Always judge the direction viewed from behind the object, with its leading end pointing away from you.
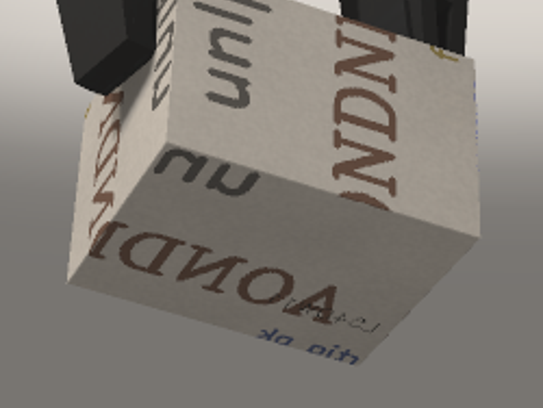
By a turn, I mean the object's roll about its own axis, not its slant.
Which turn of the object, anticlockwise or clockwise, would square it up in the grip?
anticlockwise
